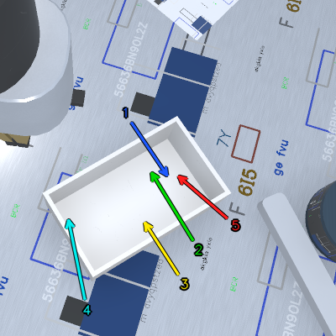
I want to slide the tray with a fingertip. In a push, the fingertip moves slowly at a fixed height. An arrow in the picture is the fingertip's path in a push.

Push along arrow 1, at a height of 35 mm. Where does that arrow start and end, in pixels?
From [131, 123] to [166, 175]

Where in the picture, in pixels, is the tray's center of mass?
[133, 200]

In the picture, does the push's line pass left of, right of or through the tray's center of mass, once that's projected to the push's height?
Right of it

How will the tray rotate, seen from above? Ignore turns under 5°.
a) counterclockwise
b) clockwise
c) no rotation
b
